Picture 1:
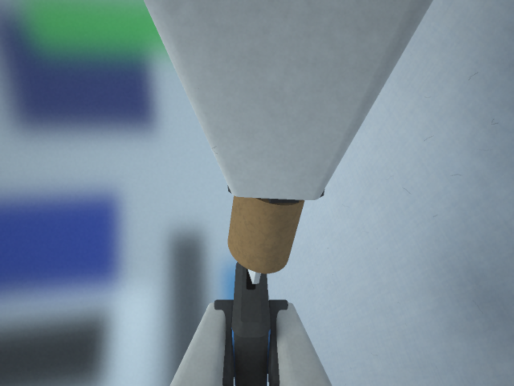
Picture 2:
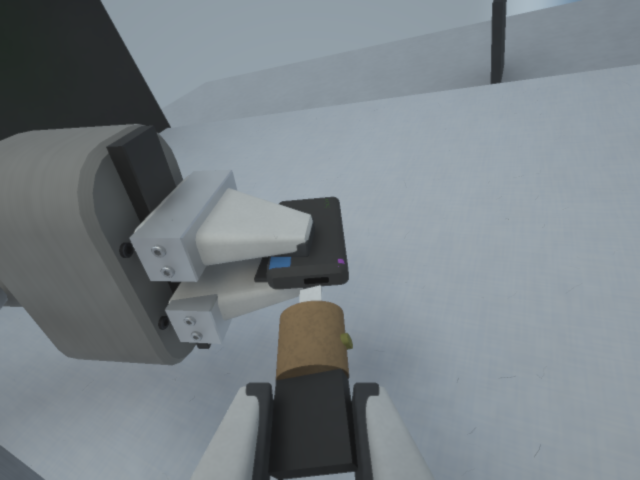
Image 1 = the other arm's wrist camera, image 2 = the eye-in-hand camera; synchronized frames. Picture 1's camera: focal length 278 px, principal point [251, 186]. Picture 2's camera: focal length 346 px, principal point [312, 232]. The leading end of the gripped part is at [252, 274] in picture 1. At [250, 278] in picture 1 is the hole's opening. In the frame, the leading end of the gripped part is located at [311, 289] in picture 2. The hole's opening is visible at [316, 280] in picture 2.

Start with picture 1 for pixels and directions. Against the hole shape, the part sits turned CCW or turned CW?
CCW
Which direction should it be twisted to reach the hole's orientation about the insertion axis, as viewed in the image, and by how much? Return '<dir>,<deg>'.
clockwise,15
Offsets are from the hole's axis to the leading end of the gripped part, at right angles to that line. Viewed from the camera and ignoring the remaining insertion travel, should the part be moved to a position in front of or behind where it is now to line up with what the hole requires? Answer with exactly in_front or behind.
behind
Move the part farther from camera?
Yes
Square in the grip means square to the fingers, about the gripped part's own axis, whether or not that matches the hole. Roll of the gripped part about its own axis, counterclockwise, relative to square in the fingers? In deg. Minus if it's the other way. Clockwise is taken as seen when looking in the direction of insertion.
21
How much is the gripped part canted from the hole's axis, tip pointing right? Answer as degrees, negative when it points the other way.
-8
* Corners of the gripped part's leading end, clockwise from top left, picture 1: [246, 265], [251, 264], [258, 284], [252, 284]
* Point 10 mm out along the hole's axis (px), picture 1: [250, 251]
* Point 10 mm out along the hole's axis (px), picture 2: [316, 303]
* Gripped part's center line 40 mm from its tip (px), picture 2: [312, 425]
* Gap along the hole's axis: 0.003 m
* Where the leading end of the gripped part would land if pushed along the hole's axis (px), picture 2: [311, 281]
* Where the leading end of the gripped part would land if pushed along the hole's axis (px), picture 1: [252, 283]
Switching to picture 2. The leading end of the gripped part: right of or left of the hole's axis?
Left
